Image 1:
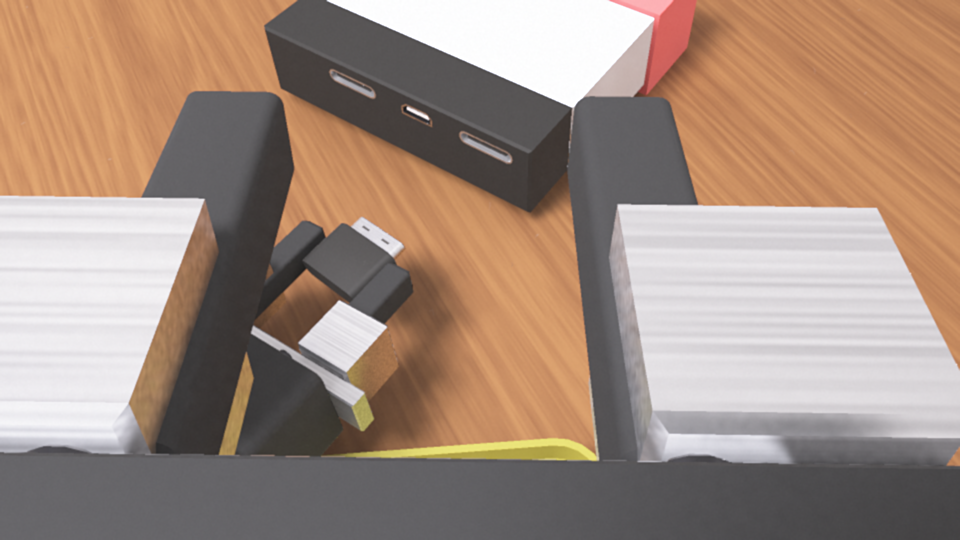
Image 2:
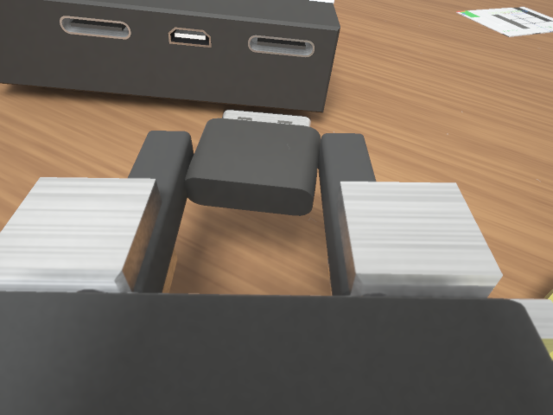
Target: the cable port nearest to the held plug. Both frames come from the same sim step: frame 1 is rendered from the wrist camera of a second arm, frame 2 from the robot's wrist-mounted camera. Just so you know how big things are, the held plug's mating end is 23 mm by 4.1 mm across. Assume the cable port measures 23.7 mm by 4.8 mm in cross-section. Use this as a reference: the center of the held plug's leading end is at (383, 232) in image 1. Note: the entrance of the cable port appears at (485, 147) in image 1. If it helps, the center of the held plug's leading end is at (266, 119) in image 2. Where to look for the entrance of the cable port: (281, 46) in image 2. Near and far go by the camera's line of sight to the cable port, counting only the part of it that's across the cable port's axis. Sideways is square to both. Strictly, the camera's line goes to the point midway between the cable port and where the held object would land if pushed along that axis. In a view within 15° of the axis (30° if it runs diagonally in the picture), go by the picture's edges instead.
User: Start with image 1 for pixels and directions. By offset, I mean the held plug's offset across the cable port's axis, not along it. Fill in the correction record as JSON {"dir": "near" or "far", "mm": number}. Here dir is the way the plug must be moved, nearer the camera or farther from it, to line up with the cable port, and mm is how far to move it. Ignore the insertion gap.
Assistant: {"dir": "far", "mm": 0.7}
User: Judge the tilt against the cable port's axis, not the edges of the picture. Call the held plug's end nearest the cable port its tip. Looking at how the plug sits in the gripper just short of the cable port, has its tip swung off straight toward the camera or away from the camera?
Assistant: Its tip has swung 10° toward the camera.
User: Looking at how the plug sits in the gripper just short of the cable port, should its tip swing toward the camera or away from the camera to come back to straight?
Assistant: Its tip should swing 10° away from the camera.
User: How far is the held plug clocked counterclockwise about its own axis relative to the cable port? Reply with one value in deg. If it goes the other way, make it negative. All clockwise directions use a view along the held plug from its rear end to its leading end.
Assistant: 5
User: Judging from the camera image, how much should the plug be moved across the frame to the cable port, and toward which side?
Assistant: 5.2 mm toward the right
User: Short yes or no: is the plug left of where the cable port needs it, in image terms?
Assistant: Yes
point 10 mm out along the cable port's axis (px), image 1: (470, 162)
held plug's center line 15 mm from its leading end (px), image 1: (353, 261)
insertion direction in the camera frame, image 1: [0.58, -0.66, 0.49]
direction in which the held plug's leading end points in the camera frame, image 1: [0.66, -0.68, 0.32]
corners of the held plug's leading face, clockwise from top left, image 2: (223, 108), (311, 116), (310, 129), (225, 121)
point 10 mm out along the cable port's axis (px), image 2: (281, 57)
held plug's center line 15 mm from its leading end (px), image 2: (257, 159)
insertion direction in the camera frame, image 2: [0.01, -0.69, 0.72]
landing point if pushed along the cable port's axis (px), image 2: (271, 36)
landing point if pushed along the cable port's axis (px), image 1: (476, 137)
